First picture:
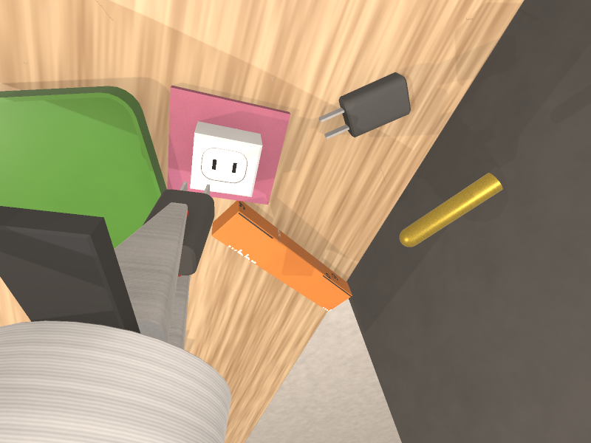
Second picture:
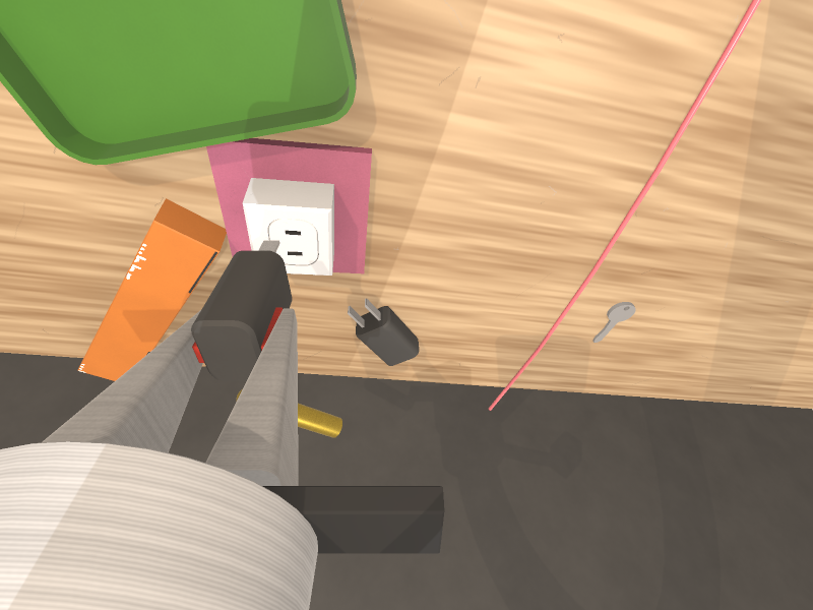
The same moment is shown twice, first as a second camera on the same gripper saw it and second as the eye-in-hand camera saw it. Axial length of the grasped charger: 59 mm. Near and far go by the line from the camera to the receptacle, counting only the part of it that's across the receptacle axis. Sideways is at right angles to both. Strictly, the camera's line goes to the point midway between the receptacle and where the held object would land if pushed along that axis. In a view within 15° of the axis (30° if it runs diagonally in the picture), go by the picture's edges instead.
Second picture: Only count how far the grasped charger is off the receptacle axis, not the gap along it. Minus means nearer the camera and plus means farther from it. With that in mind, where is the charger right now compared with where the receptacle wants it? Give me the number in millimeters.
-12.8 mm
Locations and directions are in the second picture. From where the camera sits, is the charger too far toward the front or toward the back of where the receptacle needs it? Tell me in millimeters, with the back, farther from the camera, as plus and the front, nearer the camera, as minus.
-12.8 mm
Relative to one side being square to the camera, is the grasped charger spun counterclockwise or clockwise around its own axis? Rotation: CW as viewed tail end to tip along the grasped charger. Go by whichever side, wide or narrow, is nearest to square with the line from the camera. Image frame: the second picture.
Counterclockwise
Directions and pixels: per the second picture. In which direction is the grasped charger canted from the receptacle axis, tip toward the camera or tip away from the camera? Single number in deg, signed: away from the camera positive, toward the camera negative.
+6.9
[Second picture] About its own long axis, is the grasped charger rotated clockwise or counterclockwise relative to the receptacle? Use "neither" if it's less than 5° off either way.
Counterclockwise
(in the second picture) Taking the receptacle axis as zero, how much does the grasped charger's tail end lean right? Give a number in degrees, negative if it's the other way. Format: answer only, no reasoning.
-6.4
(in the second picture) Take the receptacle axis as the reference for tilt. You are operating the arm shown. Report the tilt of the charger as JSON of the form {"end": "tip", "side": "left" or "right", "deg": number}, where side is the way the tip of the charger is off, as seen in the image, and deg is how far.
{"end": "tip", "side": "right", "deg": 6.4}
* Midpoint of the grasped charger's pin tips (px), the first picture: (197, 187)
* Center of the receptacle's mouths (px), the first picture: (224, 166)
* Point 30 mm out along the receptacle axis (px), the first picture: (222, 189)
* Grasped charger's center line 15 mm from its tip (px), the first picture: (190, 202)
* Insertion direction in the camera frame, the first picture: [-0.16, -0.59, 0.79]
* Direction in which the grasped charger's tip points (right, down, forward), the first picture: [0.00, -0.64, 0.77]
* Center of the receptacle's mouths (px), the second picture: (294, 243)
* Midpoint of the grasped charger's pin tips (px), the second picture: (275, 254)
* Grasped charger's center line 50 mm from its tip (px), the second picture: (237, 337)
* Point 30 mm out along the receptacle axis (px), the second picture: (286, 287)
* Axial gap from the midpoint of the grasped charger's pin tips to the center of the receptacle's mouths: 25.0 mm
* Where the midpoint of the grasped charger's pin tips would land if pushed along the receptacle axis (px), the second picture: (283, 218)
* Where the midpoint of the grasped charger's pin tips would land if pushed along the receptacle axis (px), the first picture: (201, 167)
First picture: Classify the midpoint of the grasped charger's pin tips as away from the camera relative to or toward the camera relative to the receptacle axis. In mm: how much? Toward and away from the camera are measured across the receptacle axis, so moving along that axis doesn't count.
Away, 3.9 mm
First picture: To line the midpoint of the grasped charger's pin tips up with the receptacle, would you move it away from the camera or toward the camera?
Toward
